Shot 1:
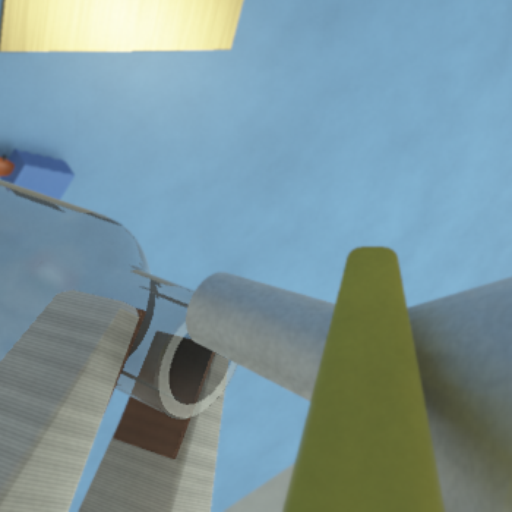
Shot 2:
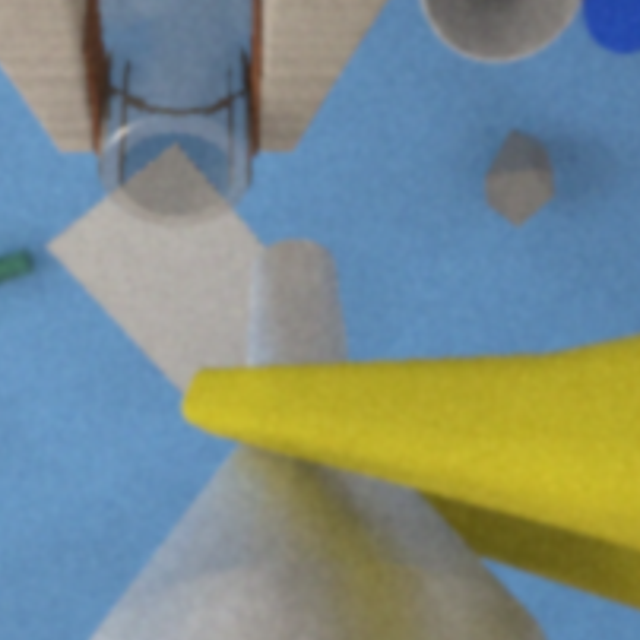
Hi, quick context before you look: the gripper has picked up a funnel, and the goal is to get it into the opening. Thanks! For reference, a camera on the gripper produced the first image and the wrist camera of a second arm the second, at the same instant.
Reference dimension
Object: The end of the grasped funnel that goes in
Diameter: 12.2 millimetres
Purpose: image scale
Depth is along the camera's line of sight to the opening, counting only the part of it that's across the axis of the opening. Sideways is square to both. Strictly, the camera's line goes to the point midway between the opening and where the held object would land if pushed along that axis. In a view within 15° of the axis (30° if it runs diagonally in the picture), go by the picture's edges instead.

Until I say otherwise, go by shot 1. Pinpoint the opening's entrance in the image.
[203, 360]

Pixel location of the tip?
[213, 307]

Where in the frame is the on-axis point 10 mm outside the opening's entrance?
[253, 382]

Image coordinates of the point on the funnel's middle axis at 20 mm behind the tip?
[335, 356]

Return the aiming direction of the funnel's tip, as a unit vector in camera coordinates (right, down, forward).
[-0.84, -0.18, 0.51]

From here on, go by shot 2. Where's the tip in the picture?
[293, 267]

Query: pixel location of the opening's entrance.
[175, 175]

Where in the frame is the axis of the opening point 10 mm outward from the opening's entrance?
[174, 239]

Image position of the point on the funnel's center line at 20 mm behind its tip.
[300, 408]

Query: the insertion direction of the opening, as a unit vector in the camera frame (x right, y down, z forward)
[0.00, -0.81, 0.59]

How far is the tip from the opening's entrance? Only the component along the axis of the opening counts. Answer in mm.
8.5 mm

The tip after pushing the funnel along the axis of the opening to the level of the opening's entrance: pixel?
[290, 214]

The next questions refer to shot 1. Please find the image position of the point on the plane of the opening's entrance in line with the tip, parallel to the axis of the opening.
[168, 290]

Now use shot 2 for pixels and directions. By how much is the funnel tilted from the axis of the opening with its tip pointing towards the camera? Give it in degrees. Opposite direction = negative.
0

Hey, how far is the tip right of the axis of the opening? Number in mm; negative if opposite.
13.5

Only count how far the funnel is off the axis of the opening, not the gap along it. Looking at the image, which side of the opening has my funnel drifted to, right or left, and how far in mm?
Right, 13.5 mm

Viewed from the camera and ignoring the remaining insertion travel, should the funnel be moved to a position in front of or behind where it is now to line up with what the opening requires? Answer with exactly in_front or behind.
in_front
